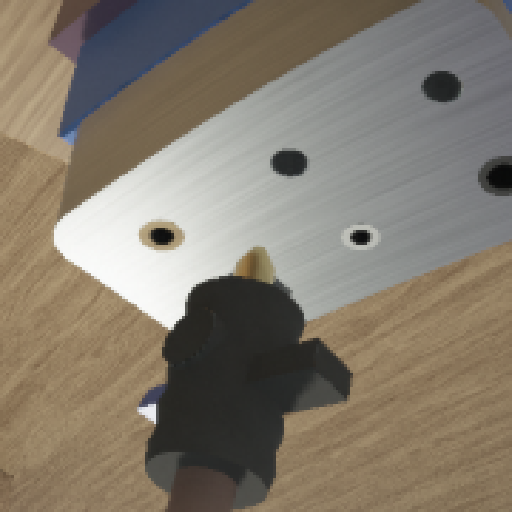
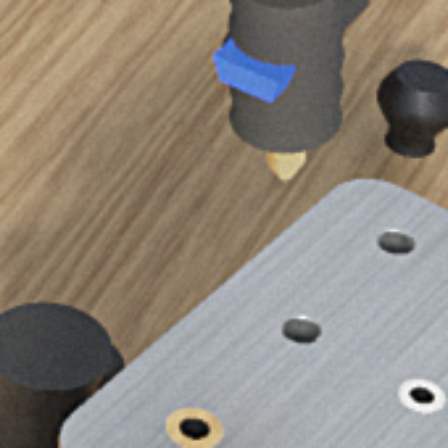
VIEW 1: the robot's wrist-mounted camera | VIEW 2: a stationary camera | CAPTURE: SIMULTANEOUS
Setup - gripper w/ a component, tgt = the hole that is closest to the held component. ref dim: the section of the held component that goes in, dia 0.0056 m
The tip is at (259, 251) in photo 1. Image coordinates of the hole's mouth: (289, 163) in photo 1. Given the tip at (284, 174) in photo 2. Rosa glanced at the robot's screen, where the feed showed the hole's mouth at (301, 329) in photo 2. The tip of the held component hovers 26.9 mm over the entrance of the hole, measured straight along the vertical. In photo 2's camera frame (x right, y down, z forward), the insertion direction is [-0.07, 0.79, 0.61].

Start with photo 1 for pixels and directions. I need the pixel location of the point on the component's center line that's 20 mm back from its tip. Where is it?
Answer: (233, 364)

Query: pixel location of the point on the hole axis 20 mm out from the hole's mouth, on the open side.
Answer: (292, 244)

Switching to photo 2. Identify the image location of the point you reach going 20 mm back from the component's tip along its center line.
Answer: (286, 71)

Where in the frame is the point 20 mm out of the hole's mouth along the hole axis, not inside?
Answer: (321, 230)

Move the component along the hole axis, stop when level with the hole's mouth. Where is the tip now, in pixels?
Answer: (260, 310)

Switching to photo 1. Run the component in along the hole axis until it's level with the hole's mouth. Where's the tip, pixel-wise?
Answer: (259, 138)

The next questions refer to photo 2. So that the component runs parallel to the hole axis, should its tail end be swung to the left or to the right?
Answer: Right

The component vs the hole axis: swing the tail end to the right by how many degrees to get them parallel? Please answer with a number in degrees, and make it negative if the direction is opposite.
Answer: +6.8

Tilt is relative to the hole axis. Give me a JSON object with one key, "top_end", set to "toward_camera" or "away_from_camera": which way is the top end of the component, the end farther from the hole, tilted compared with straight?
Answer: {"top_end": "toward_camera"}

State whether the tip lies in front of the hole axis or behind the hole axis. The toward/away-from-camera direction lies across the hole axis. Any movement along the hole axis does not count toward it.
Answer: Behind

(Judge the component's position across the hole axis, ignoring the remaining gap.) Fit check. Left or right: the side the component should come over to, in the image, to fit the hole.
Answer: Right

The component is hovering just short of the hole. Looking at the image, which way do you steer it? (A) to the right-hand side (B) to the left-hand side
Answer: A

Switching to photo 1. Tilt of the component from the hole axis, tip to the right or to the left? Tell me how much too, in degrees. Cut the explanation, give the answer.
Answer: 9.3 deg right

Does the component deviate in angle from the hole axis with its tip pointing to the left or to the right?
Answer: Right
